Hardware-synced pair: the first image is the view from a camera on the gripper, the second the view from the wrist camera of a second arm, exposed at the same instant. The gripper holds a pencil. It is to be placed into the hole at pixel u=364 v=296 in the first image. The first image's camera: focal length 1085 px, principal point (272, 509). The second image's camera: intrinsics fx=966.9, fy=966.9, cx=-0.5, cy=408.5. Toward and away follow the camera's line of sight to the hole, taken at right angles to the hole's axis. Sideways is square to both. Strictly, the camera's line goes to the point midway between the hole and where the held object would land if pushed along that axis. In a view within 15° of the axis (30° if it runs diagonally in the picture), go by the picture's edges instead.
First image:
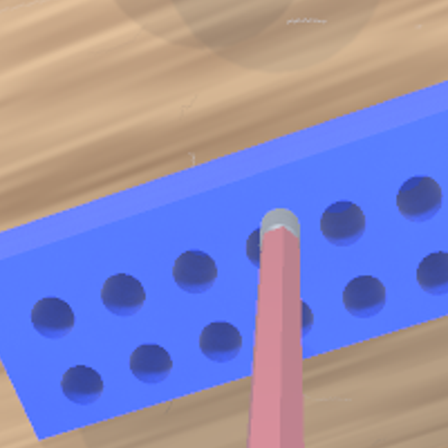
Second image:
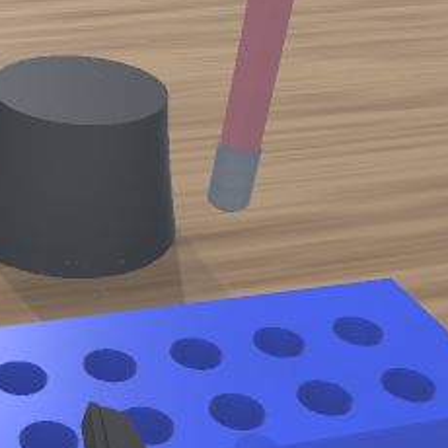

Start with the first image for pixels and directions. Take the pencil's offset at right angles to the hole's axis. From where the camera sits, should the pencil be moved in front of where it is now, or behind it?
behind

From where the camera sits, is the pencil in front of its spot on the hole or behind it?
in front

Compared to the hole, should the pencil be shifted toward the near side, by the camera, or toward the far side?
Toward the far side, 27 mm.

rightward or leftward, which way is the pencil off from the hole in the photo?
leftward

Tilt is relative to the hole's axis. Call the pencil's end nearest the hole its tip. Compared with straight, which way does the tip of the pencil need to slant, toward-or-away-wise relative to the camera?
Away from the camera

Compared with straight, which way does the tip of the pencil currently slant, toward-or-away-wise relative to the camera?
Toward the camera
